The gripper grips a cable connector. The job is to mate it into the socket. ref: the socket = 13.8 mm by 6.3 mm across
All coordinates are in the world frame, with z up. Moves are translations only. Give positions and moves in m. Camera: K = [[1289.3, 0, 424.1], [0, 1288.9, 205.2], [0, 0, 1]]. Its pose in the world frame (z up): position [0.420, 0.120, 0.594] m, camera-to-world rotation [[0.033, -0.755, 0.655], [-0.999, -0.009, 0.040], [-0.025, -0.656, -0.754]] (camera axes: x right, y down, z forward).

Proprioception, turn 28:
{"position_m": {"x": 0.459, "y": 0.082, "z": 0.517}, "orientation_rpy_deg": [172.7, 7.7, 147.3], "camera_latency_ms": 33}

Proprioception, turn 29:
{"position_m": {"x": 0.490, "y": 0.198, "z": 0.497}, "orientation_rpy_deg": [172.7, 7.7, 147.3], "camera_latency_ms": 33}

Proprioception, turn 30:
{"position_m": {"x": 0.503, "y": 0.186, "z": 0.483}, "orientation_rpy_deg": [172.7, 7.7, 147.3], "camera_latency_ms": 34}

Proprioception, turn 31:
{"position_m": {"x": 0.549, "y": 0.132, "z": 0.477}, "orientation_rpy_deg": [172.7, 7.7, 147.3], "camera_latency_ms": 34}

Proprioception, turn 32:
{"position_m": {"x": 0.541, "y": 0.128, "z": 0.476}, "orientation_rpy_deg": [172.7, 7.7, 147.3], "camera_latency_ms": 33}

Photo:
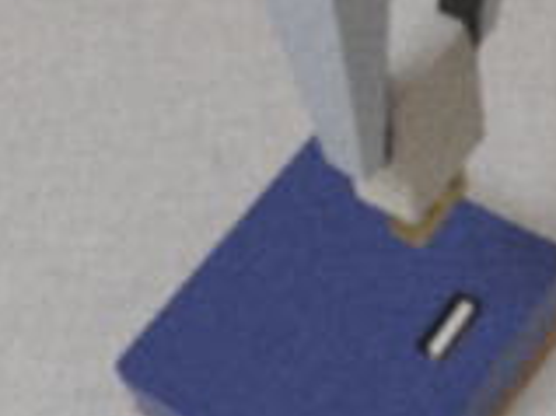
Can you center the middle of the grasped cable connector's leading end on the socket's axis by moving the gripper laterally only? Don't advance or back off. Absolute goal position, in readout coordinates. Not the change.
{"x": 0.541, "y": 0.128, "z": 0.476}
